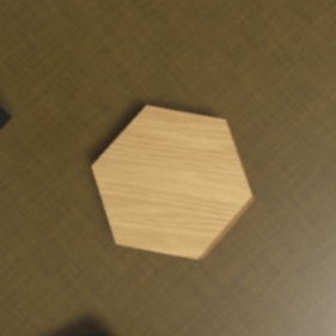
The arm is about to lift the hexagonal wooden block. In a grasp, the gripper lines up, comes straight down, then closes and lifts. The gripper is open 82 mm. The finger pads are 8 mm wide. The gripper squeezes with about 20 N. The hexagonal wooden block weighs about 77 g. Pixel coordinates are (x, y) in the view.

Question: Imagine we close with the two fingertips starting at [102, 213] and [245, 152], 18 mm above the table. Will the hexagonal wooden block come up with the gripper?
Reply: Yes.
